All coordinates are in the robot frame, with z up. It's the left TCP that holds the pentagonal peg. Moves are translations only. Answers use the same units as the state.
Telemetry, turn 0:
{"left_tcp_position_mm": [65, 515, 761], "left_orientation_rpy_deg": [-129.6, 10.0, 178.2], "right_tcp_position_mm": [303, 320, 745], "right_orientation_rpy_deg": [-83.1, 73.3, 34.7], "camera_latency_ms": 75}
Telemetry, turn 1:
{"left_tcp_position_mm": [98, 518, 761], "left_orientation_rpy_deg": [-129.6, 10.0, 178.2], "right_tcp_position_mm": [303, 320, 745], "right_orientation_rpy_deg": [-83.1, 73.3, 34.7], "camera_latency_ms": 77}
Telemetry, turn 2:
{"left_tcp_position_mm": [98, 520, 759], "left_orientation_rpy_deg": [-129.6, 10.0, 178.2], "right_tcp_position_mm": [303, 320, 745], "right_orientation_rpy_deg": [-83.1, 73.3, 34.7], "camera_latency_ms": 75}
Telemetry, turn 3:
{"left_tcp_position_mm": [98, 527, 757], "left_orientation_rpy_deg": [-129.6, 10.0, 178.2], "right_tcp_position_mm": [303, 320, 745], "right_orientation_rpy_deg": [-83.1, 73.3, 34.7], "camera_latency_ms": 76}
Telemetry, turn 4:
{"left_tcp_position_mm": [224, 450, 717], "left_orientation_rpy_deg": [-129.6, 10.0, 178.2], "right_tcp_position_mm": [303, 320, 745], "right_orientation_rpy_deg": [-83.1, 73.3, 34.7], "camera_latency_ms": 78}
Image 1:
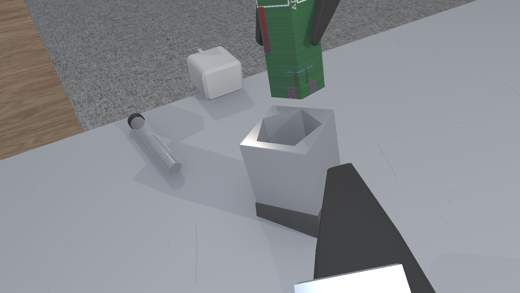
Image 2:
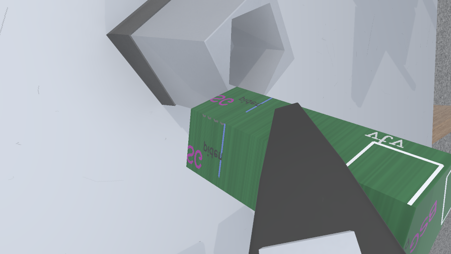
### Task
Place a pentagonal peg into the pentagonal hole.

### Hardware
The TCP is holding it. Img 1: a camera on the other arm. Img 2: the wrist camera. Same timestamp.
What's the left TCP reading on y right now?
450 mm
